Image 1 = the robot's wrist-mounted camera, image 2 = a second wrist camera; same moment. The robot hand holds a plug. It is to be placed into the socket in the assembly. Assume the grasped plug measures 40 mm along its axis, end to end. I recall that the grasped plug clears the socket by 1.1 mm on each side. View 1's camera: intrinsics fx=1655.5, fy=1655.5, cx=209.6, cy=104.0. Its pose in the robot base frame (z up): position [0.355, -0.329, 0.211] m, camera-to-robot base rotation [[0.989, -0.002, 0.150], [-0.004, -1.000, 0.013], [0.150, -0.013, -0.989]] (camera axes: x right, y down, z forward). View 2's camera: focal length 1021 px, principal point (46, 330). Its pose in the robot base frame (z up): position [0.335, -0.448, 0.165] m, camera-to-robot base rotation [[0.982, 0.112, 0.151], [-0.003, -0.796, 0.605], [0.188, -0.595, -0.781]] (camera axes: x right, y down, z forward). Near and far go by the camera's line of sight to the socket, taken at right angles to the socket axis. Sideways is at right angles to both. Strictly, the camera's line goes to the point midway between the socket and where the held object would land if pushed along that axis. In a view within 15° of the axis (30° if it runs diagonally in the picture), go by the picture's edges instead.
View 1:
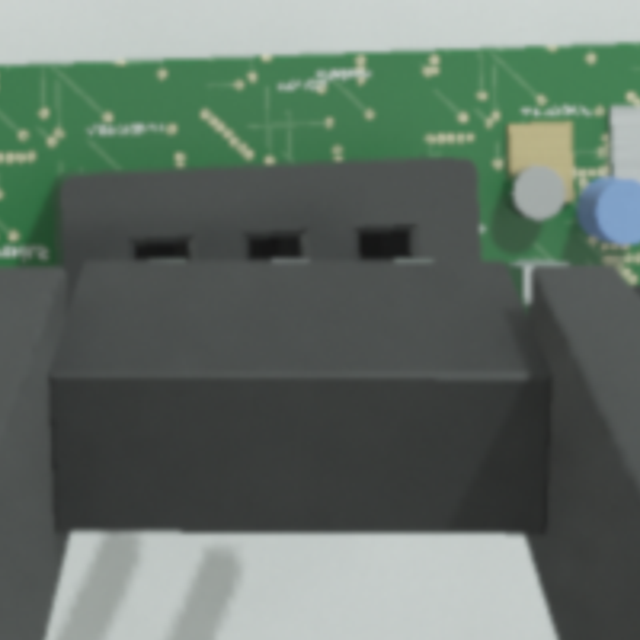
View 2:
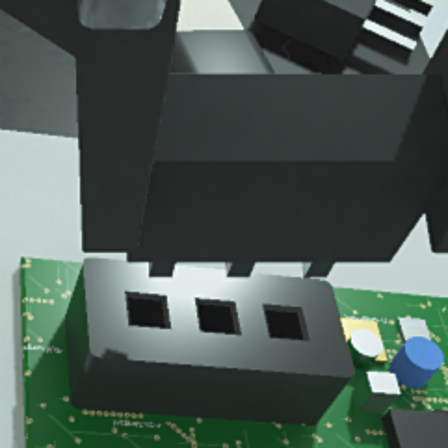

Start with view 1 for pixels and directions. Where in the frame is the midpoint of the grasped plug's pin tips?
(290, 276)
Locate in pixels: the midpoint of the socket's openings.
(276, 265)
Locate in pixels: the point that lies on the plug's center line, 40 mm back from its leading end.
(299, 454)
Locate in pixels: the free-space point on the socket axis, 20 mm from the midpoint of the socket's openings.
(317, 282)
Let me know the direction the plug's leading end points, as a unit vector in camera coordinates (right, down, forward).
[0.03, -0.23, 0.97]
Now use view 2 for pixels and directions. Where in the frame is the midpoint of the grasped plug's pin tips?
(236, 267)
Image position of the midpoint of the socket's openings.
(217, 316)
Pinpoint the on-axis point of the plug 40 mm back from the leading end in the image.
(295, 117)
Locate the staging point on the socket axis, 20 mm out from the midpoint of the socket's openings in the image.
(260, 235)
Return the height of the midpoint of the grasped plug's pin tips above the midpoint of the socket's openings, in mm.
12.3 mm
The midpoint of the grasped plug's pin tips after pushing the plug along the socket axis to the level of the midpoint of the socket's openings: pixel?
(212, 315)
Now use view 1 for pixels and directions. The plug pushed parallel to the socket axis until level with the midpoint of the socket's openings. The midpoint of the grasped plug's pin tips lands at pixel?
(267, 265)
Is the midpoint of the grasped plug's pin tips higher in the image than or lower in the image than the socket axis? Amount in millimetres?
0.0 mm
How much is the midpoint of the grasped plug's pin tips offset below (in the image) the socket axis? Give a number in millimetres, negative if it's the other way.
0.0
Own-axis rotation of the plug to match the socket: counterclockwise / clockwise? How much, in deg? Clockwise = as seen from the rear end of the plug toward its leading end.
Counterclockwise, 1 degree
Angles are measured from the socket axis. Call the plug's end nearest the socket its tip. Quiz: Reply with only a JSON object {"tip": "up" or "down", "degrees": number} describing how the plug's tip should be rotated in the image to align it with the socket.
{"tip": "down", "degrees": 14}
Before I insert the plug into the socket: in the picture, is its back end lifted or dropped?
Dropped
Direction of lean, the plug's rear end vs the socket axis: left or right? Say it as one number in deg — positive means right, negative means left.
-10
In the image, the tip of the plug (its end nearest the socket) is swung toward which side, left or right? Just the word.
right
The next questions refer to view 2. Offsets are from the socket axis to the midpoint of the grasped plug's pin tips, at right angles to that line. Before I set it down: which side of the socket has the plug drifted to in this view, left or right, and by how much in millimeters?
Left, 0.9 millimeters
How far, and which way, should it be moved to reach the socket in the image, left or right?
0.9 mm right
